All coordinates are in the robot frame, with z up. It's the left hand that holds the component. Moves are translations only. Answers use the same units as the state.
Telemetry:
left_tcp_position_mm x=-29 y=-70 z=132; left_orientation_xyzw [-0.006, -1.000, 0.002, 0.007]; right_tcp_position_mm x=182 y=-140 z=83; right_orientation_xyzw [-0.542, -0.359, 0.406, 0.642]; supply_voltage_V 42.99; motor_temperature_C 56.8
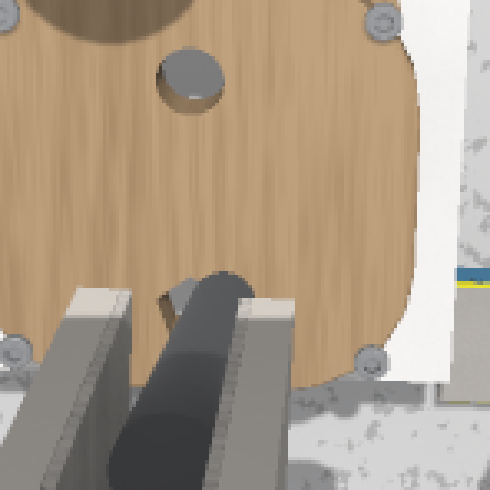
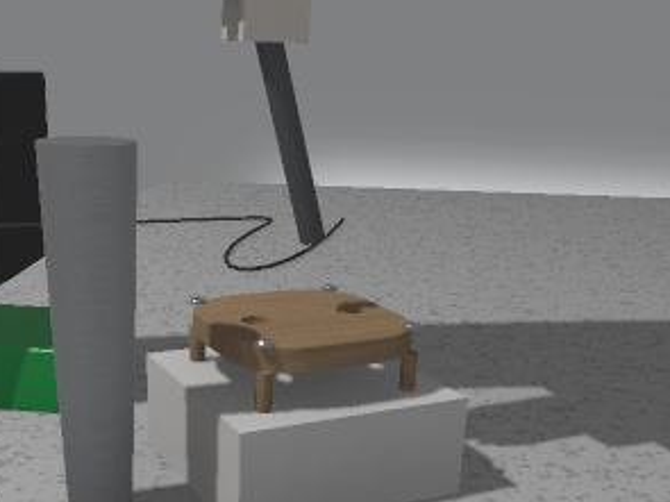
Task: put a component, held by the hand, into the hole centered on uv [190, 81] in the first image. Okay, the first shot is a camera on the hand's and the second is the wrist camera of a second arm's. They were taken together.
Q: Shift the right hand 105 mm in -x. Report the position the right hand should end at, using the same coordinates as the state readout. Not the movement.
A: x=77 y=-140 z=83
